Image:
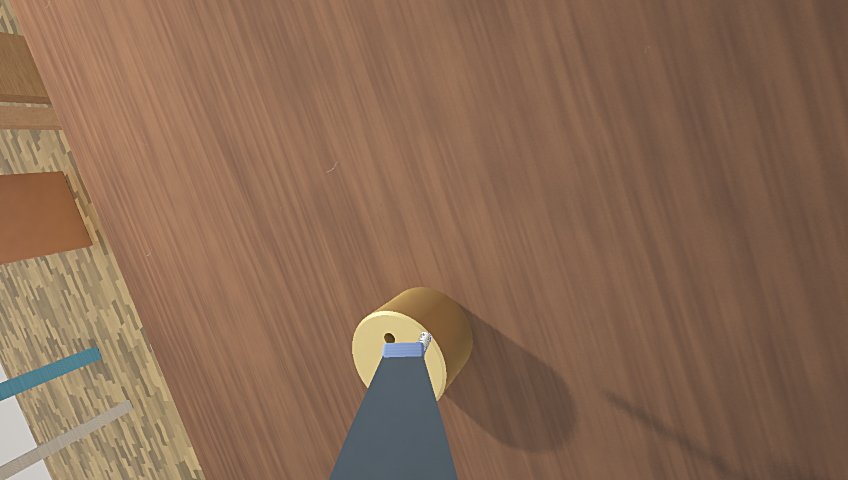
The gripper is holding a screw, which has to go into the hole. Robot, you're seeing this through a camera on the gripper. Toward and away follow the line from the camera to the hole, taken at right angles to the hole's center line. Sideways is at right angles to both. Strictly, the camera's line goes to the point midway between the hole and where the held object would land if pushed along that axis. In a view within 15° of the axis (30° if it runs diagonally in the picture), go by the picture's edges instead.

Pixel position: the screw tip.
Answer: [426, 336]
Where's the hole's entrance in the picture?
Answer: [389, 338]
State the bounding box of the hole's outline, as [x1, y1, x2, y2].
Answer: [384, 332, 395, 344]
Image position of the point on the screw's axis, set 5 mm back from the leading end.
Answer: [423, 341]
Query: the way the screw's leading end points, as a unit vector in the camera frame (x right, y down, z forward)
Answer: [0.24, -0.24, 0.94]
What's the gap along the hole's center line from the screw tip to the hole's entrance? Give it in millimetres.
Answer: 10.5 mm
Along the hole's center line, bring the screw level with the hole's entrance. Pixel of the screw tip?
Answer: [435, 328]
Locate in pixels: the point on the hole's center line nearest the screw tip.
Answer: [379, 347]
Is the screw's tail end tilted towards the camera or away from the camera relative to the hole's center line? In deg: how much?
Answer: Unclear from this view: probably between 14.0° towards and 18.0° away. I'd look again from closer, or from another side.
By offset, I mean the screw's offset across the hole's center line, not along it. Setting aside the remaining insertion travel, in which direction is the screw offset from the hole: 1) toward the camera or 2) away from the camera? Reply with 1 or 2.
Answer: 1
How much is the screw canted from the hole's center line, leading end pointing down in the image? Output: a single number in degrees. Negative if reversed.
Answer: -9.4
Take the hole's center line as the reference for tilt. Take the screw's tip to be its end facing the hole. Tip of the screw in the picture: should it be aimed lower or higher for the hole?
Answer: lower
